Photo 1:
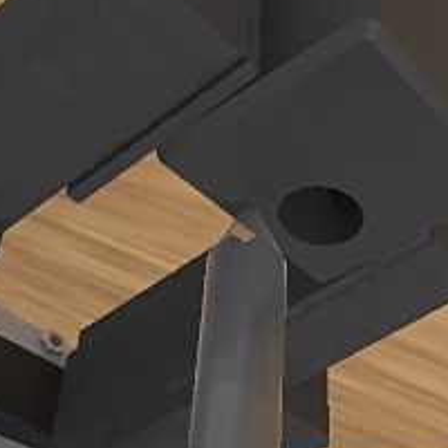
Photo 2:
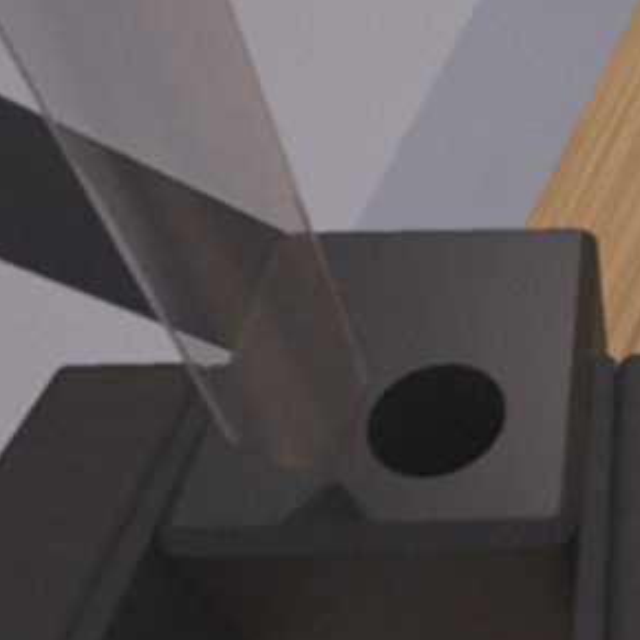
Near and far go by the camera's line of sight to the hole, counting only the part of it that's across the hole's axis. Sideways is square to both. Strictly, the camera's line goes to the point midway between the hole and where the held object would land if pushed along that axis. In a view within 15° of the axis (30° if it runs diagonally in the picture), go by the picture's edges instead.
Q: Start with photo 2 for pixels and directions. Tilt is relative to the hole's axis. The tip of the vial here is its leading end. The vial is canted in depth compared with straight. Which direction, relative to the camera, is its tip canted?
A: Toward the camera
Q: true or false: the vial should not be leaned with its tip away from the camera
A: false
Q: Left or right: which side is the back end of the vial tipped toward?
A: Right
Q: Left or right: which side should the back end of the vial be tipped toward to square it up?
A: Left
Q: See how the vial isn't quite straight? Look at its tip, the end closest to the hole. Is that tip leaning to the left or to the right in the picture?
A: Left
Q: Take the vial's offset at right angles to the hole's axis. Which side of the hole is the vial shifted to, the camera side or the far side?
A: The camera side, 1.5 mm.
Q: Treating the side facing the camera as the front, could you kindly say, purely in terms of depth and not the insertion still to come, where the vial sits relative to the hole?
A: In front of it
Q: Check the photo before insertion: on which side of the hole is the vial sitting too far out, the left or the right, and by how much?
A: The left, 8.3 mm
